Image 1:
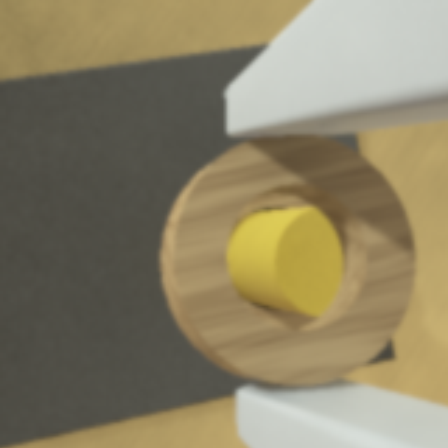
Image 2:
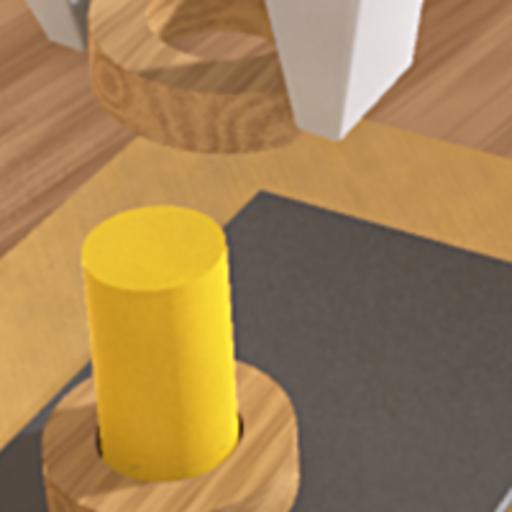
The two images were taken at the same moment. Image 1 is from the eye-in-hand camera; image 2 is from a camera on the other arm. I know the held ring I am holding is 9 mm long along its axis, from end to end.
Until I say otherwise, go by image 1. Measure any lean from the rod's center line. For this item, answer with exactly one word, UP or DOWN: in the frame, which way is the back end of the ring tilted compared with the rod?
UP

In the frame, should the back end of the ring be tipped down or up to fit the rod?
down

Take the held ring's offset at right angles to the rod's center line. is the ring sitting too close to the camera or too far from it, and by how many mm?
too close to the camera, 14.1 mm

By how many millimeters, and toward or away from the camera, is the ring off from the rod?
14.1 mm toward the camera.

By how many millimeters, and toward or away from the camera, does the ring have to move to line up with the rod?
14.1 mm away from the camera.
